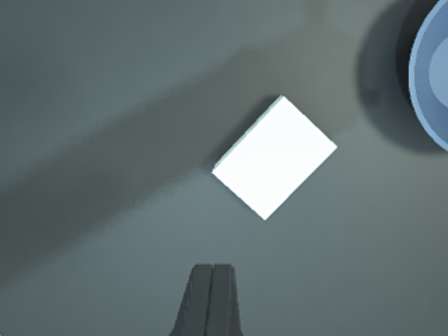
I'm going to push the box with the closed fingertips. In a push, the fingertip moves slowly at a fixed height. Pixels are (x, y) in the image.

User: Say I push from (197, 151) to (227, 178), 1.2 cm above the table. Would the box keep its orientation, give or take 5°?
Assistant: No
